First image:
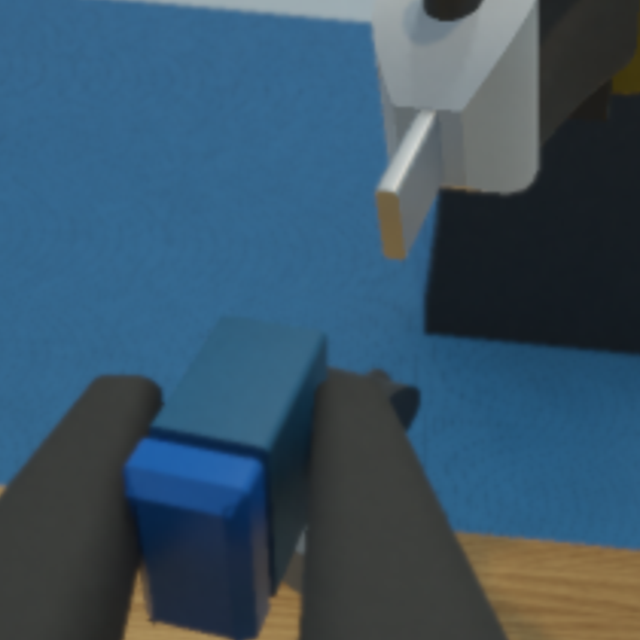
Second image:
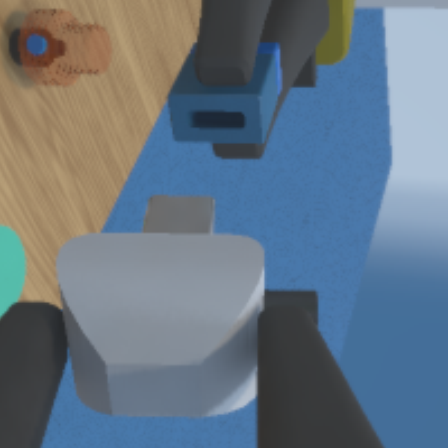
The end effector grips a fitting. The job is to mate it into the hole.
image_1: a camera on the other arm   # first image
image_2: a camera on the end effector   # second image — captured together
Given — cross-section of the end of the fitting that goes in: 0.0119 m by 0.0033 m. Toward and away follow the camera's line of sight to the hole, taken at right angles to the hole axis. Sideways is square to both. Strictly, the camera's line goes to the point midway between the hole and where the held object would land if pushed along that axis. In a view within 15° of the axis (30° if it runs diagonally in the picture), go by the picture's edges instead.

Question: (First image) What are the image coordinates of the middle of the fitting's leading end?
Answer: [390, 226]
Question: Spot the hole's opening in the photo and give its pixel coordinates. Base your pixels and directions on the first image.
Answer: [277, 397]
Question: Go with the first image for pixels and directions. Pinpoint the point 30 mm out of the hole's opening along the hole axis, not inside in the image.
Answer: [350, 256]
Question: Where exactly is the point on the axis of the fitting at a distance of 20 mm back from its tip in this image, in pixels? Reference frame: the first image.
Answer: [434, 138]
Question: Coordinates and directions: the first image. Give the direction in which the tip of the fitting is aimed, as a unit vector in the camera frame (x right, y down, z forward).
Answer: [-0.34, 0.72, -0.61]
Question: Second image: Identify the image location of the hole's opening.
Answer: [215, 120]
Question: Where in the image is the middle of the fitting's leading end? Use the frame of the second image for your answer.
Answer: [182, 203]
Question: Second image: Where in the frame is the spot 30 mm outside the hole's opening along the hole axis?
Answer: [182, 202]
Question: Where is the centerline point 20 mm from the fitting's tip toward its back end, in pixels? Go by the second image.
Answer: [172, 268]
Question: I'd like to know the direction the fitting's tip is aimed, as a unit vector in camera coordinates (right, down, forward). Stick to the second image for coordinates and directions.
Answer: [0.01, -0.62, 0.78]
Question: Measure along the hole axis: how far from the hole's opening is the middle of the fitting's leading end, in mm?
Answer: 35.7 mm
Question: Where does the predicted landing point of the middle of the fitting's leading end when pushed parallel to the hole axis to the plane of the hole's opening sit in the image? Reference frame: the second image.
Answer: [222, 103]
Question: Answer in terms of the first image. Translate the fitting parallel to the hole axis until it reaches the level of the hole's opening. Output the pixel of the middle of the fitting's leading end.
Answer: [311, 389]
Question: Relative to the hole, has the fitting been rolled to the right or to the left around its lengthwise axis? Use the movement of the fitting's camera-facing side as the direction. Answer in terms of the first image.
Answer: Left
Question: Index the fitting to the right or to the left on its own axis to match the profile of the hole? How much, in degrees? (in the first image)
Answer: 5.1 degrees right
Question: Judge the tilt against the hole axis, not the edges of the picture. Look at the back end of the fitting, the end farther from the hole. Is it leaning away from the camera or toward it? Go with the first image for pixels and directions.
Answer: Toward it
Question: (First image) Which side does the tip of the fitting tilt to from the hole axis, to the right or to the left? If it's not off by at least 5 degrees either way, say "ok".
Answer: ok
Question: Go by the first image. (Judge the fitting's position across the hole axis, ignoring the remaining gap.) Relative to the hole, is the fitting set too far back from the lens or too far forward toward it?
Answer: Too far forward toward the lens, 3.2 mm.
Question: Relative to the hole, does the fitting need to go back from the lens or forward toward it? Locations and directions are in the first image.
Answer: Back from the lens, 3.2 mm.
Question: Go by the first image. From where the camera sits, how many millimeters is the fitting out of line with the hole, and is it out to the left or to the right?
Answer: 3.0 mm, to the right
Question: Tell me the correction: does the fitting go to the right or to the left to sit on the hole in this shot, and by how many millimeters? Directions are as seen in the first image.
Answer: To the left, 3.0 millimeters
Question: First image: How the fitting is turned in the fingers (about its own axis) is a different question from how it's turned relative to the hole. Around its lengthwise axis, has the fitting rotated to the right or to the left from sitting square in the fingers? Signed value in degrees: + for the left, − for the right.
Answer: 0.0
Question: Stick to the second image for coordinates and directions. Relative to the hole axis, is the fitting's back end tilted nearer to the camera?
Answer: Yes
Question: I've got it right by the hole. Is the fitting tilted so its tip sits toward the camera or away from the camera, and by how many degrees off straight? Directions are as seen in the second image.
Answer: Tip away from the camera, 8.4°
